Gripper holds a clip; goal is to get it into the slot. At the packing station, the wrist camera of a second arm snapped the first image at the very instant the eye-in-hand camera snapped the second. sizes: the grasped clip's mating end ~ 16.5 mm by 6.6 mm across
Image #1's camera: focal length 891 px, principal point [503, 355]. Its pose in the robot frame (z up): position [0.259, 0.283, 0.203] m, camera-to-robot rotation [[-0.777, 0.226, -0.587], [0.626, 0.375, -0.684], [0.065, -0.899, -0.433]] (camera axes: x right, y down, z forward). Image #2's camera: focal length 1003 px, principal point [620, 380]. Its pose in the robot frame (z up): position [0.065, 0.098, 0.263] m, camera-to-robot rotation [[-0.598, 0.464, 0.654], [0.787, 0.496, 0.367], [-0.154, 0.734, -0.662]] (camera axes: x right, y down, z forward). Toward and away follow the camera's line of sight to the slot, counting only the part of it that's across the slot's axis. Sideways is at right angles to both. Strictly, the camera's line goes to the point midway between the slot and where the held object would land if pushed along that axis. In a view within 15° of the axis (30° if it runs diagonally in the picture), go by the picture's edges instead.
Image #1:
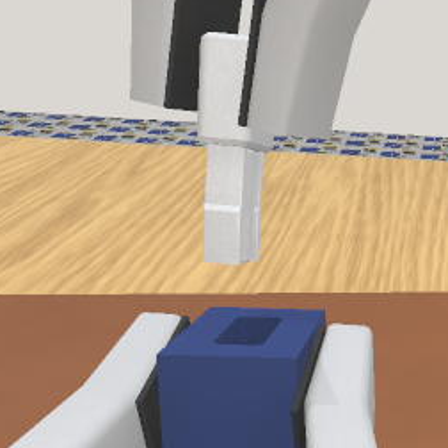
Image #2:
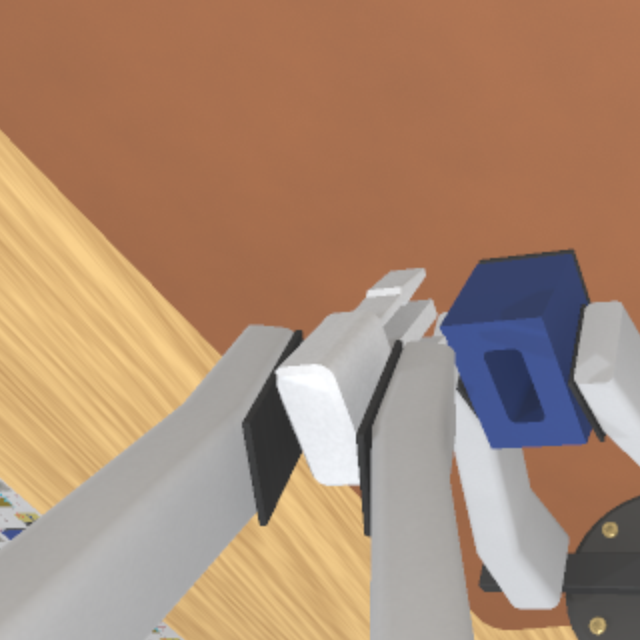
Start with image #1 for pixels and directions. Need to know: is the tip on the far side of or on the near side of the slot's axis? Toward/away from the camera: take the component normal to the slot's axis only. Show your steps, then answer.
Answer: Image #1: tip at [231, 261], slot at [249, 330]
Image #2: tip at [418, 307], slot at [514, 387]
Let g be the gap along the axis, d the offset away from image #1's camera, and s the offset to the right in image #1
s ≈ -2.6 mm
In image #1 it looks 13.0 mm out along the axis: 0.97 g + 0.26 d = 13.0
In image #2 it looks -21.2 mm across the axis (right is positive): -0.77 d + 0.63 s = -21.2
Solving: g = 6.6 mm, d = 25.4 mm
Answer: far side
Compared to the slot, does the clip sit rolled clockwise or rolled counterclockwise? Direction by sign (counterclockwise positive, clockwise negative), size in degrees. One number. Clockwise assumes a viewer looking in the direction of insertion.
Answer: -2
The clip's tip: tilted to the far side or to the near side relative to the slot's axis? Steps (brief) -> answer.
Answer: If it were straight, the clip would be seen about 79° from end-on
It's seen about 86° from end-on
Its back end leans 86 - 79 = 7° to the far side, so its tip points to the near side
Answer: near side
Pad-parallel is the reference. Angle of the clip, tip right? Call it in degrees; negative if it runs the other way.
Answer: +8
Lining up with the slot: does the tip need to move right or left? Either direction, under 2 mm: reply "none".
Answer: right
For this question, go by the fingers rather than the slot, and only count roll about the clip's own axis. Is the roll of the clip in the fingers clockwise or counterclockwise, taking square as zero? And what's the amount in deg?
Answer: counterclockwise, 17°
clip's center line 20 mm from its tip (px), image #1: [236, 153]
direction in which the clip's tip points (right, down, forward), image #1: [-0.09, 0.98, 0.15]
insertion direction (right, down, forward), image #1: [-0.04, 0.96, 0.28]
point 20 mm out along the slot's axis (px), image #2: [482, 457]
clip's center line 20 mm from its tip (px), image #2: [373, 363]
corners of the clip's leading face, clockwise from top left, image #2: [389, 271], [423, 267], [447, 343], [413, 346]
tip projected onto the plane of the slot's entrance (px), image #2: [432, 287]
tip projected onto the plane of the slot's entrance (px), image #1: [233, 296]
